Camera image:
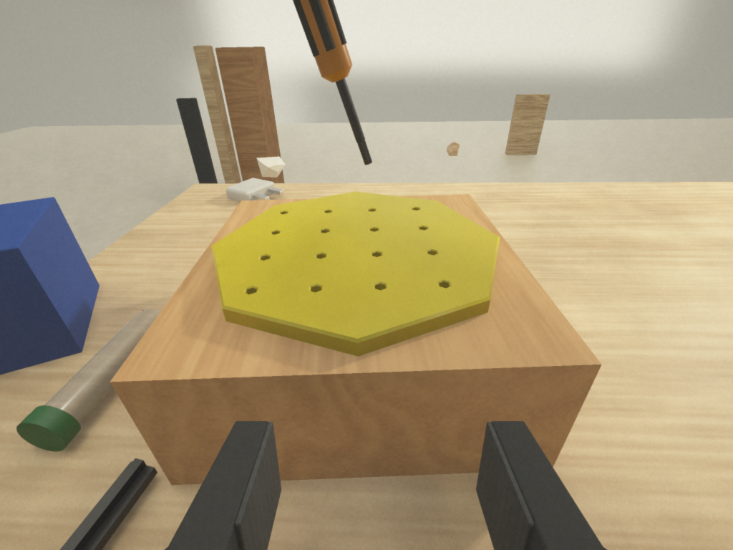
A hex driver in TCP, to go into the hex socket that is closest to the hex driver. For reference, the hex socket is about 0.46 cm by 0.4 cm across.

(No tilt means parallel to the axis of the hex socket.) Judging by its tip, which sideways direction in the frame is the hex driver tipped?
Right
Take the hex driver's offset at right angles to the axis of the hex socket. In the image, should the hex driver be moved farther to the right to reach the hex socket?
Yes
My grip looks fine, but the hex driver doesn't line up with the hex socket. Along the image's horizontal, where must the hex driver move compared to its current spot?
To the right of it.
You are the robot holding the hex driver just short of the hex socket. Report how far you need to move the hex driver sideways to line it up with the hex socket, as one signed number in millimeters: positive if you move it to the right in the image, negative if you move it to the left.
+2.1 mm
